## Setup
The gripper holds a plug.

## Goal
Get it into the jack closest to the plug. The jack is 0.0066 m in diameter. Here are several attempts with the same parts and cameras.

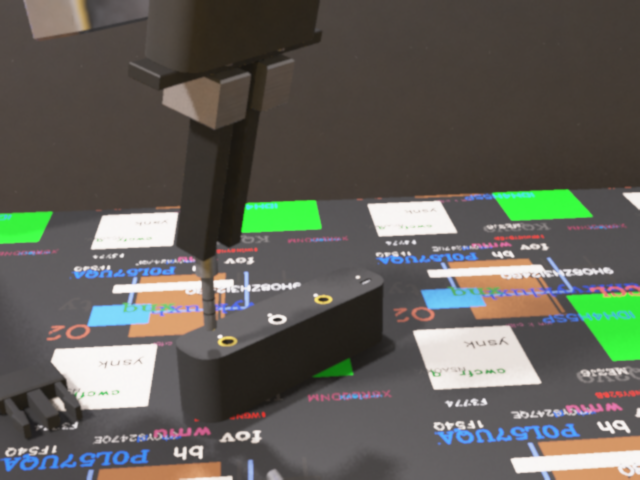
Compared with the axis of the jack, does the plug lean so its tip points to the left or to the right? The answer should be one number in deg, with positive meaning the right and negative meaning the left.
0
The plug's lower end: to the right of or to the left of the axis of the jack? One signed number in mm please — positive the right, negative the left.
-8
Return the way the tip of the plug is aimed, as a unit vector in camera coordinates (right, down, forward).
[0.01, 0.92, 0.40]

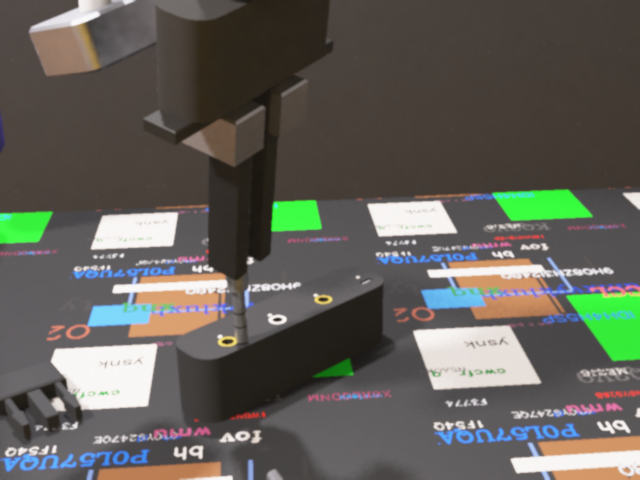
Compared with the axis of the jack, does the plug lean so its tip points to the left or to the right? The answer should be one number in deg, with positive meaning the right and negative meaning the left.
1
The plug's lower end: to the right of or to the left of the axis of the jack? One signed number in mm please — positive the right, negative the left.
7
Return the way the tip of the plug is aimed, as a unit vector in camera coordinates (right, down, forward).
[0.03, 0.91, 0.42]

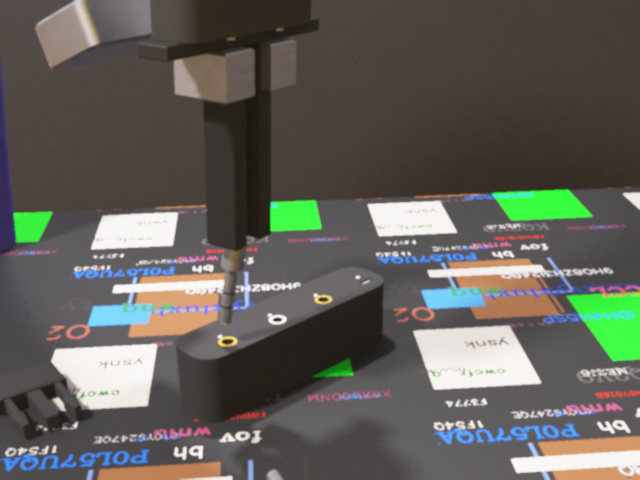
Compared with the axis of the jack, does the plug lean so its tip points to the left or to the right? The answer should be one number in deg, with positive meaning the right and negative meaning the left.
-10
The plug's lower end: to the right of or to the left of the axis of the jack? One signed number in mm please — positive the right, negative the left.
-1
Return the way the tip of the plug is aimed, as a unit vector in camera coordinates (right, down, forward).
[-0.15, 0.92, 0.36]

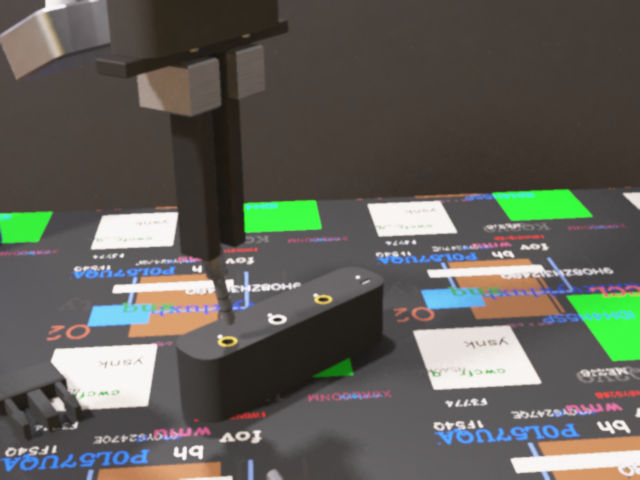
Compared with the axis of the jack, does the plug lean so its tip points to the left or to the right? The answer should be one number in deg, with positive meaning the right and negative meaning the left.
9
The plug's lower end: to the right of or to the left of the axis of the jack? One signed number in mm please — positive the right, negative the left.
2
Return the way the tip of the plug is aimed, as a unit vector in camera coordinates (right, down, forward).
[0.15, 0.83, 0.54]

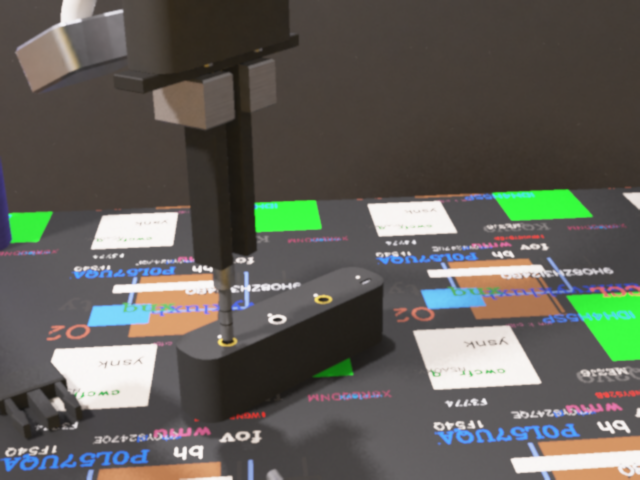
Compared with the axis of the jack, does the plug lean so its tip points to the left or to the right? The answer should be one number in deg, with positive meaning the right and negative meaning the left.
0
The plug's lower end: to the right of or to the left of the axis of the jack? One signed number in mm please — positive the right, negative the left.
0
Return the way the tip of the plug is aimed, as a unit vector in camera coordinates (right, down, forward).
[0.01, 0.92, 0.40]

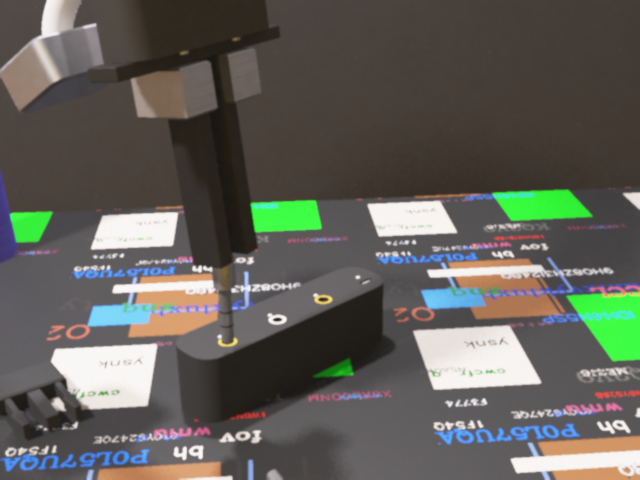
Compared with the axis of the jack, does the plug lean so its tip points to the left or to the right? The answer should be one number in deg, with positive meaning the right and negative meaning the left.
0
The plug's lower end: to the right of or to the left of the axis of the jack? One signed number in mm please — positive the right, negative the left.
0
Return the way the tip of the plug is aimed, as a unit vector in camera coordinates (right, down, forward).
[0.02, 0.92, 0.39]

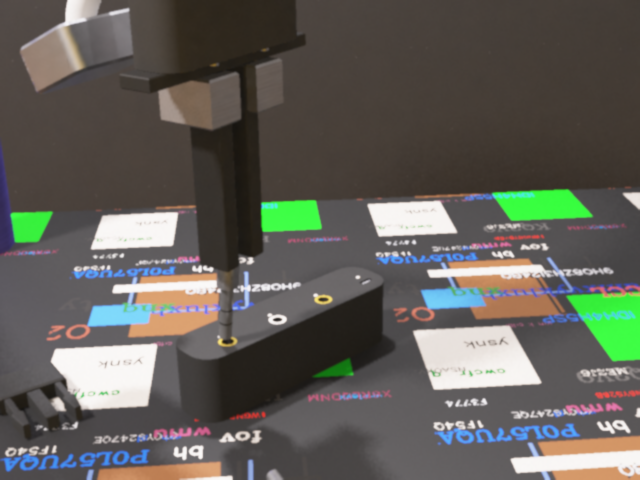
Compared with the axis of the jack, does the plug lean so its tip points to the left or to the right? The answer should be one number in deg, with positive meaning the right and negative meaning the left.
-5
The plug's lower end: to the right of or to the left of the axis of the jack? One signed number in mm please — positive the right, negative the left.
-1
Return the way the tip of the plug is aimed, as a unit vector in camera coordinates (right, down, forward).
[-0.08, 0.89, 0.45]

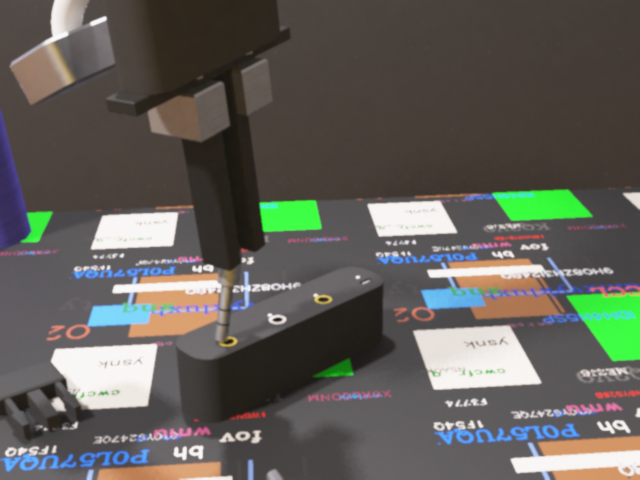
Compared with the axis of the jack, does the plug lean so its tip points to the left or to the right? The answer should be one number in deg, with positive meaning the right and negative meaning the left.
-10
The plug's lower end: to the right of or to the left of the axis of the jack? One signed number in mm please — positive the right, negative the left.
-3
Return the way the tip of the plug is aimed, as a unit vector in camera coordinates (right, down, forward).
[-0.13, 0.97, 0.22]
